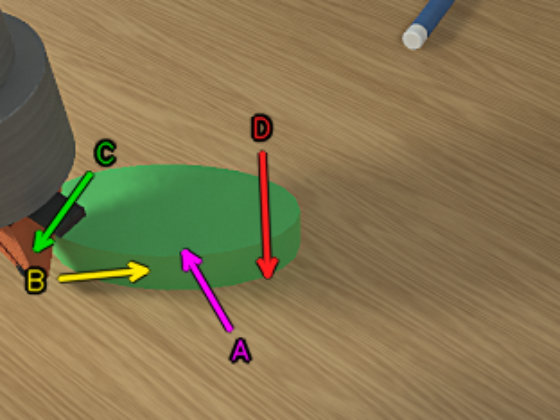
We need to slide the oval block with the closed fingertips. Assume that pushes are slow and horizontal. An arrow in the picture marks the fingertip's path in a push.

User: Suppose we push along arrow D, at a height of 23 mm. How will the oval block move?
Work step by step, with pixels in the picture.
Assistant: The push goes from [262, 153] to [267, 274].
In the picture, it goes mostly down.
The center of mass is at [171, 226]. Projected to the push's height, it's at [169, 216].
The push's line passes right of the center of mass.
Pushing down, right of the center of mass, turns it clockwise.
Answer: It slides, and turns clockwise by about 40° (seen from above).
